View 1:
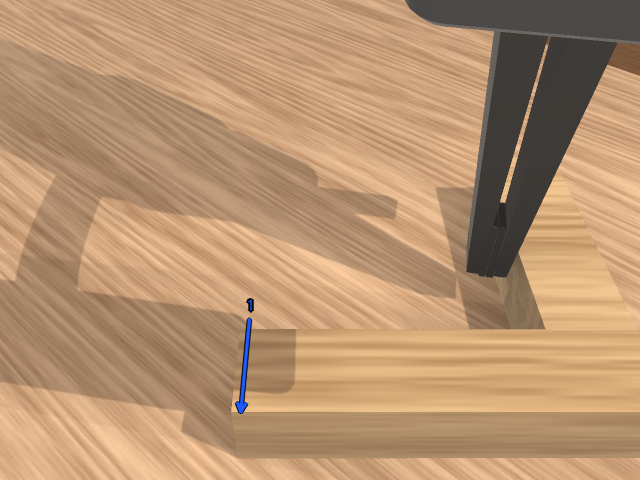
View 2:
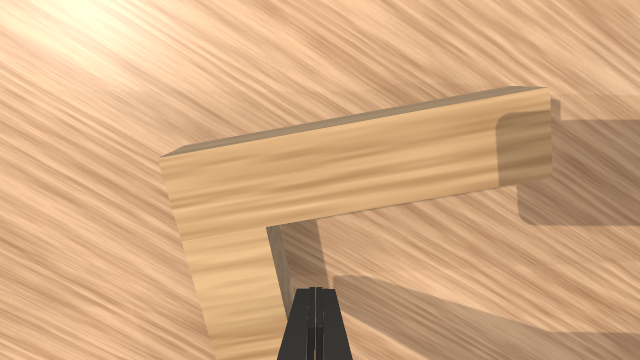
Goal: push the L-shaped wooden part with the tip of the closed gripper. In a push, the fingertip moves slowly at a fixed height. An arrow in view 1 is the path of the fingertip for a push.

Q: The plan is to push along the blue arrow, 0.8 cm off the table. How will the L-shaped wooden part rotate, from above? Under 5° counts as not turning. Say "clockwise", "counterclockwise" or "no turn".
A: counterclockwise
